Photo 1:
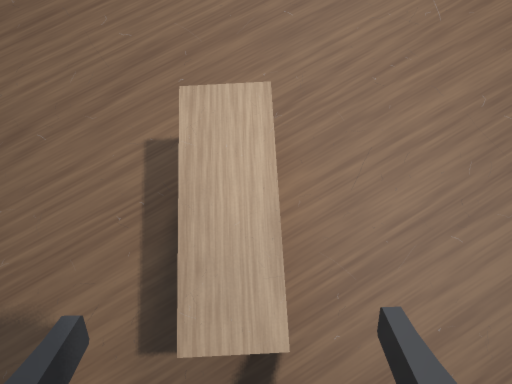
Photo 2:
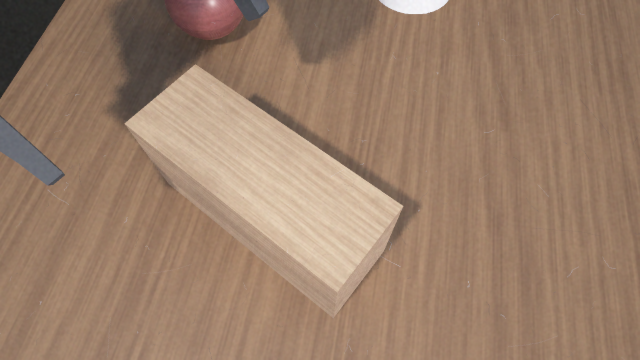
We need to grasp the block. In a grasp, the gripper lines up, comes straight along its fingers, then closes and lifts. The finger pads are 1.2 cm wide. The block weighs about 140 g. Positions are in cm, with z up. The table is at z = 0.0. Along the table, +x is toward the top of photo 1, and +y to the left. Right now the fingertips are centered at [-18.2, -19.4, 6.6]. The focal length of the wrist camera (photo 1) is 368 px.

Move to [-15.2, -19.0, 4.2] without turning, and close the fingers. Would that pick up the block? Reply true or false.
true

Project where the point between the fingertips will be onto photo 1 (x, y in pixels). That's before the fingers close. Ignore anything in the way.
[228, 242]

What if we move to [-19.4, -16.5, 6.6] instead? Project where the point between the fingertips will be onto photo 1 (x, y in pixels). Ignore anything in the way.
[139, 364]

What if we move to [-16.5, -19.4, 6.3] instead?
[233, 272]
